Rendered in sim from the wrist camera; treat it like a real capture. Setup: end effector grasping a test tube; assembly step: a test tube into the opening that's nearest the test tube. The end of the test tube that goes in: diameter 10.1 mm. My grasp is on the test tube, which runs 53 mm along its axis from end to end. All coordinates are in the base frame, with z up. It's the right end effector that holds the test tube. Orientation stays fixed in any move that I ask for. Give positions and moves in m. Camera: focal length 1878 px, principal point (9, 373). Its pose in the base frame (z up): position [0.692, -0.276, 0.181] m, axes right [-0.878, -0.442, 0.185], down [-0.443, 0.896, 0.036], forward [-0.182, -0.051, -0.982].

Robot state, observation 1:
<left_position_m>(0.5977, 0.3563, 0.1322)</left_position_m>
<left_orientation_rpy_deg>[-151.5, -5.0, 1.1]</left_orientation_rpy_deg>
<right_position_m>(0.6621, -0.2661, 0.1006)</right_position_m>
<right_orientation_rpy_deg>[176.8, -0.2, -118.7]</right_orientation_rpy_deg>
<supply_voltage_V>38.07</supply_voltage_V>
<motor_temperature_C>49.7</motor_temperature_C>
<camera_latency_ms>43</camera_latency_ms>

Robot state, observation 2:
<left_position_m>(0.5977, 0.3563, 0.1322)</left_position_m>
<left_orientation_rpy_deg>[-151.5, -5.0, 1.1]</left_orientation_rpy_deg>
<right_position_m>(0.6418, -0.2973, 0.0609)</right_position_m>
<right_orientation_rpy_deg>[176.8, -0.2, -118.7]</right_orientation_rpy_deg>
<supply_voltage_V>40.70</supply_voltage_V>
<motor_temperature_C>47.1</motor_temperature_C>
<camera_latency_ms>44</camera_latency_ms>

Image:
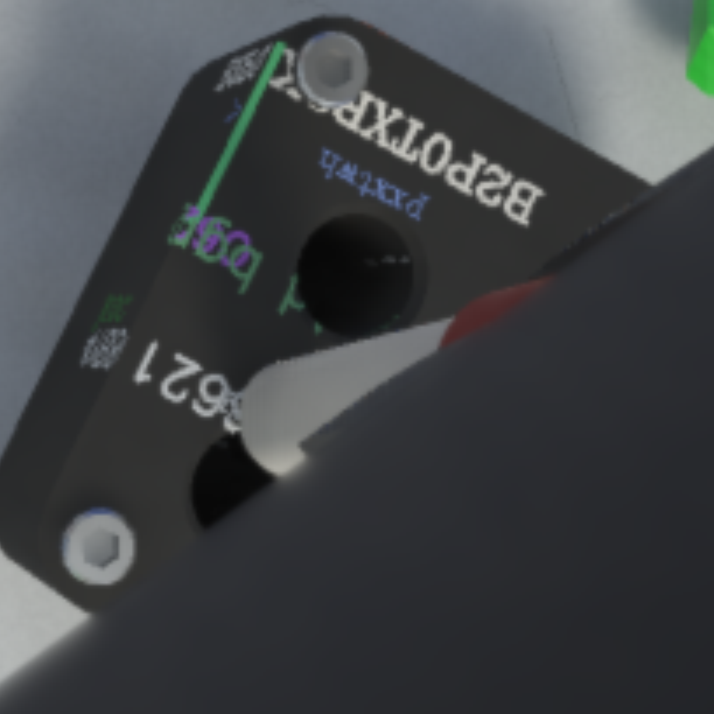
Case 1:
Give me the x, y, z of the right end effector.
(0.6418, -0.2973, 0.0609)

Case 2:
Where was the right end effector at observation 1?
(0.6621, -0.2661, 0.1006)

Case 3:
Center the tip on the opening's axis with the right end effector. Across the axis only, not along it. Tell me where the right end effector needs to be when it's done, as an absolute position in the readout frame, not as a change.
(0.6413, -0.2905, 0.0609)
